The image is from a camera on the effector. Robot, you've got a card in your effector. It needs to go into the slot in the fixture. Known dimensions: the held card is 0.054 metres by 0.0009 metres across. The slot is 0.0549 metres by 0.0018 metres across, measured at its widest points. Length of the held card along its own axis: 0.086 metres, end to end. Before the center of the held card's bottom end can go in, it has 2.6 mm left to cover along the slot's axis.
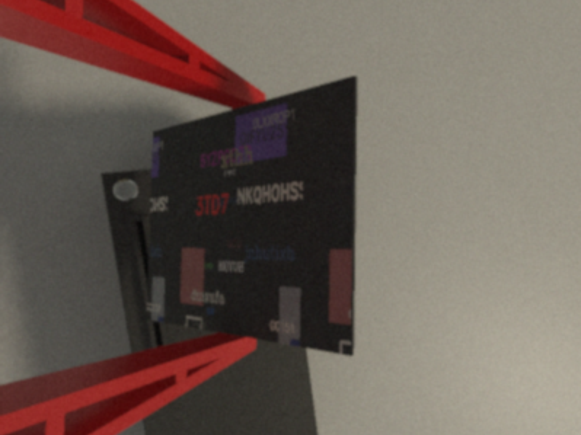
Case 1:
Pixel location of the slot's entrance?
[154, 312]
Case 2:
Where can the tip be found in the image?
[151, 224]
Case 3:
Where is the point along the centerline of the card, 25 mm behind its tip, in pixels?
[195, 222]
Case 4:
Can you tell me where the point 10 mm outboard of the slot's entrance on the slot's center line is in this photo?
[153, 319]
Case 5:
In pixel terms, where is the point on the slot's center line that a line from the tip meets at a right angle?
[154, 314]
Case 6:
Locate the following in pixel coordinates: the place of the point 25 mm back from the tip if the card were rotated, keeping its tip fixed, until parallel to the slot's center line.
[148, 229]
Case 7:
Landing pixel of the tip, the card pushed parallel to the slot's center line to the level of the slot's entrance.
[151, 223]
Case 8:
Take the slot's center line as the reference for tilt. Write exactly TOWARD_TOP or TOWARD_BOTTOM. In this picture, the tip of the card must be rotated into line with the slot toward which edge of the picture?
TOWARD_TOP
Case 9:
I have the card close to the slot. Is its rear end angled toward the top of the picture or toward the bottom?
Top
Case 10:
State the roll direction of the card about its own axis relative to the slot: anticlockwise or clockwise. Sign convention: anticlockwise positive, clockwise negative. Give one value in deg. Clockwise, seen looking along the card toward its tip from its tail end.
-11
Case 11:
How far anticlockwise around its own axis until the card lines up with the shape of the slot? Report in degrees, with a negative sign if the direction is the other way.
11
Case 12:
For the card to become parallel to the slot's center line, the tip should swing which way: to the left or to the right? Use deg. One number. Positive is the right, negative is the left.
25
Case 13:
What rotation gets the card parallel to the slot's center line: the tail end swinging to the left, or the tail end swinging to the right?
left
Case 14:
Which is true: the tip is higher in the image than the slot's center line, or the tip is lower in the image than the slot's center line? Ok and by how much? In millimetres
26 mm higher
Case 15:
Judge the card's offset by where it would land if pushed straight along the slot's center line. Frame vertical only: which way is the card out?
Toward the top
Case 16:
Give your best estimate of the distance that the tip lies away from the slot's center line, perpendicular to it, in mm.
26
